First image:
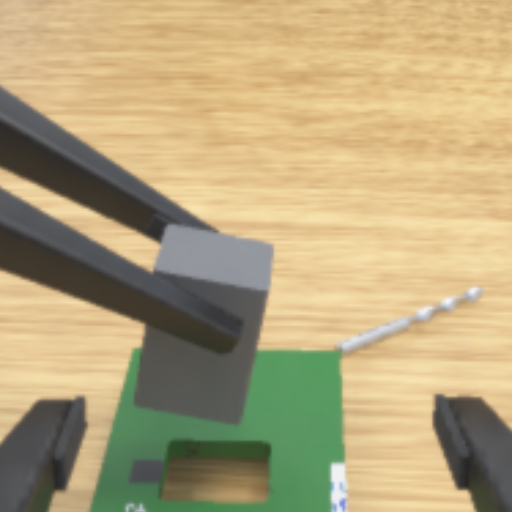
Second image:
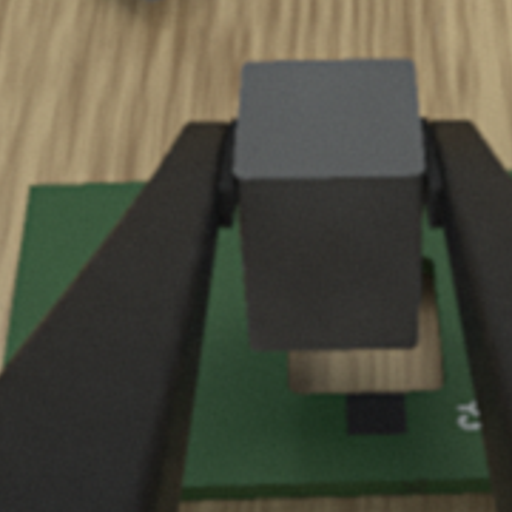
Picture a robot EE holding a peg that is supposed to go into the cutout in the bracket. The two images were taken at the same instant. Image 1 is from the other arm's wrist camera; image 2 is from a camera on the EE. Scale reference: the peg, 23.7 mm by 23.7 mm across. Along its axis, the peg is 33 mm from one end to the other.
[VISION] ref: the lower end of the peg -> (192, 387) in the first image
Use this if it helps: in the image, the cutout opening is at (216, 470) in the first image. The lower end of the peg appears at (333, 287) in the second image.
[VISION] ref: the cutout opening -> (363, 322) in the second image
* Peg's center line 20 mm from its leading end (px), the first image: (206, 308)
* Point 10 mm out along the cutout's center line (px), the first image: (215, 433)
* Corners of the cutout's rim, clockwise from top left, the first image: (168, 439), (271, 441), (267, 502), (157, 500)
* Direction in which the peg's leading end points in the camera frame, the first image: [-0.17, 0.84, 0.51]
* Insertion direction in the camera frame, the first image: [0.01, 0.87, 0.50]
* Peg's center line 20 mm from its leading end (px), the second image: (330, 186)
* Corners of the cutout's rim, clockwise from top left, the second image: (286, 260), (434, 255), (446, 389), (287, 393)
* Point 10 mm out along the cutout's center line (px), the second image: (363, 288)
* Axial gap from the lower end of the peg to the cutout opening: 19.0 mm
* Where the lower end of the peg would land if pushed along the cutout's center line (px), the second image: (335, 352)
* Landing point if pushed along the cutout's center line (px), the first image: (195, 458)
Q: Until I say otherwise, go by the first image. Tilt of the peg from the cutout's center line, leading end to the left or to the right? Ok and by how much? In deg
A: Left, 11°
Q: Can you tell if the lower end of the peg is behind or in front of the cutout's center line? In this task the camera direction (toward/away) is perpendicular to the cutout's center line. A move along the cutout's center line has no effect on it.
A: Behind
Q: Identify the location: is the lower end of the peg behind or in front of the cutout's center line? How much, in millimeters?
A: Behind, 5.0 mm
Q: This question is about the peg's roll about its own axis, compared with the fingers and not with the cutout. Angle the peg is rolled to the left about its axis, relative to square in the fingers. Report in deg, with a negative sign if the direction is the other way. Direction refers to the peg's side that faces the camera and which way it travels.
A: 0
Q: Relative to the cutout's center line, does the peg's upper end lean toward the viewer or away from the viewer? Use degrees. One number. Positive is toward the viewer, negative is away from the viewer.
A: 1
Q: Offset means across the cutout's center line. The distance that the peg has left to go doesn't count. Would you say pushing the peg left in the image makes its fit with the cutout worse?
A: Yes
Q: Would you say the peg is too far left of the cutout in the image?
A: Yes
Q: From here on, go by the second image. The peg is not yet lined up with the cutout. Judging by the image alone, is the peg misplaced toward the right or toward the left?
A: Toward the left
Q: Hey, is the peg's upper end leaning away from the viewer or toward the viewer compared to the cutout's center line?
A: Away
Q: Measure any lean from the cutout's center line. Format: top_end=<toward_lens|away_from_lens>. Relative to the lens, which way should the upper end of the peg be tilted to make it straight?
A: top_end=toward_lens
